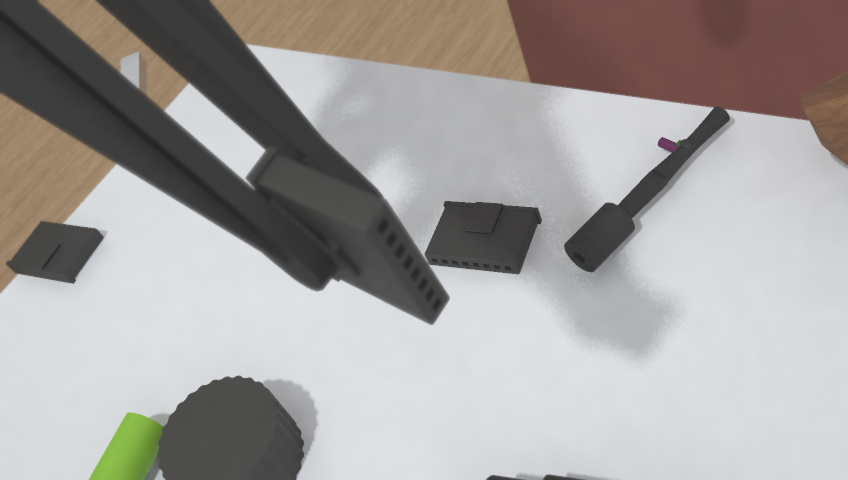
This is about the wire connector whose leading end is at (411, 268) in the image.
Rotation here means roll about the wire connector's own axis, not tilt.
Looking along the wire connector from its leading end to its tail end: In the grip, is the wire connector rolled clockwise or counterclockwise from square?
counterclockwise
